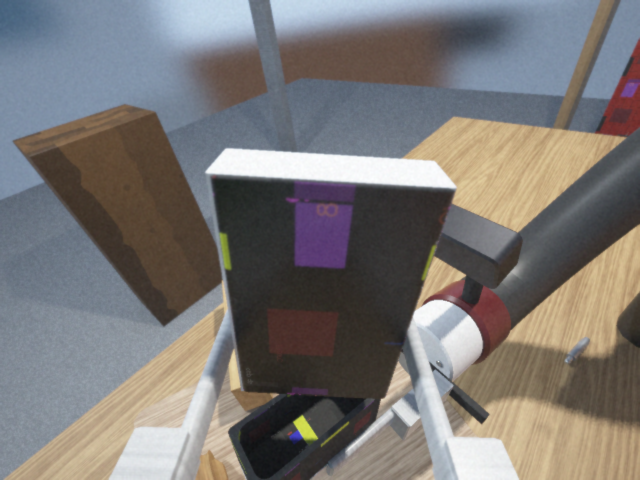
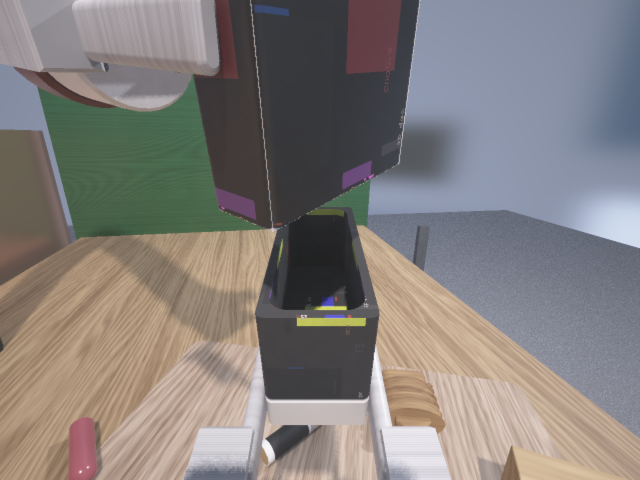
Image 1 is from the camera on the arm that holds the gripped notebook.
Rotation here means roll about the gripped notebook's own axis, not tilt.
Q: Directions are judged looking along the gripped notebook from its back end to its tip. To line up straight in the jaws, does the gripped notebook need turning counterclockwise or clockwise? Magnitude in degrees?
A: 0.0°
